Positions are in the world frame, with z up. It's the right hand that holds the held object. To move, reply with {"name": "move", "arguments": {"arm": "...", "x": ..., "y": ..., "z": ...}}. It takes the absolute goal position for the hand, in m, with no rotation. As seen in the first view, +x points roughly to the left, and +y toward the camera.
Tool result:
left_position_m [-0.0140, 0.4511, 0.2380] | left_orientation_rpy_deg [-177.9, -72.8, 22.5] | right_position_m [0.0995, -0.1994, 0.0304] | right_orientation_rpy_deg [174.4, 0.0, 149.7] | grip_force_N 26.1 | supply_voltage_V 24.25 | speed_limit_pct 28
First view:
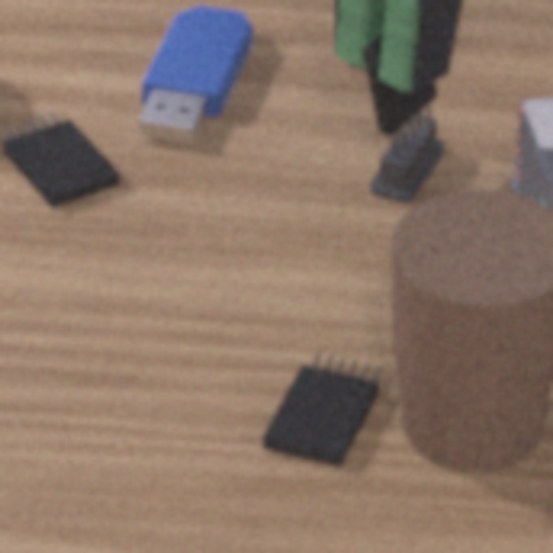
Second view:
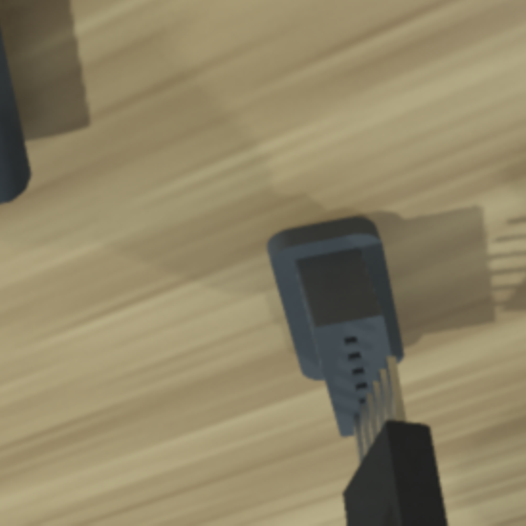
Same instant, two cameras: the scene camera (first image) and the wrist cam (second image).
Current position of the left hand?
[-0.0140, 0.4511, 0.2380]
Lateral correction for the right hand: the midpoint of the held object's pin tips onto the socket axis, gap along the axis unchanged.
{"name": "move", "arguments": {"arm": "right", "x": 0.1003, "y": -0.1994, "z": 0.0304}}
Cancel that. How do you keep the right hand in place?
{"name": "move", "arguments": {"arm": "right", "x": 0.0995, "y": -0.1994, "z": 0.0304}}
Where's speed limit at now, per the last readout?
28%
